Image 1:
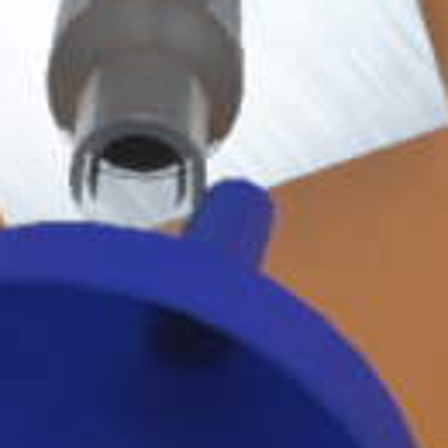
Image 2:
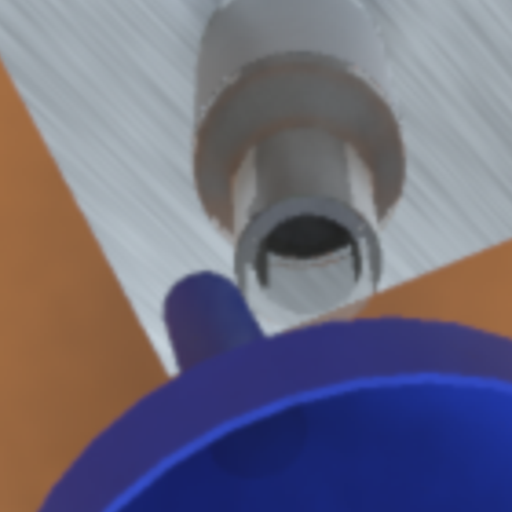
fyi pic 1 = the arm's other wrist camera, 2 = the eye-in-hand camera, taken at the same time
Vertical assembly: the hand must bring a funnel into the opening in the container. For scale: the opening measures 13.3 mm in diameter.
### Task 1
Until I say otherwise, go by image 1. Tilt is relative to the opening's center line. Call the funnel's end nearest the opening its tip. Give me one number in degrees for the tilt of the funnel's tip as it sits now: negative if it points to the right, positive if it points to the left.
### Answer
-11°
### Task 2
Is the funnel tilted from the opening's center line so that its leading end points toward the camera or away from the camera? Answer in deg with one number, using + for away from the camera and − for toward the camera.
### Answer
0
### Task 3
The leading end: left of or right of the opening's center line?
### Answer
Right
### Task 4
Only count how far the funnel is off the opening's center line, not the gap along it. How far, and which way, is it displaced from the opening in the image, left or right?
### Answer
12.9 mm right
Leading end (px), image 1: [236, 212]
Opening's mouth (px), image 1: [137, 181]
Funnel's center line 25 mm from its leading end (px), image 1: [197, 304]
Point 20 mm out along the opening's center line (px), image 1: [132, 250]
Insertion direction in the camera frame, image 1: [0.05, -0.57, 0.82]
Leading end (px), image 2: [203, 309]
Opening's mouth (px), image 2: [308, 265]
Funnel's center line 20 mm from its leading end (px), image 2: [236, 386]
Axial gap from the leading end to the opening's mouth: 10.3 mm
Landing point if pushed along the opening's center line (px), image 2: [204, 273]
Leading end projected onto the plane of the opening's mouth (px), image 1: [235, 178]
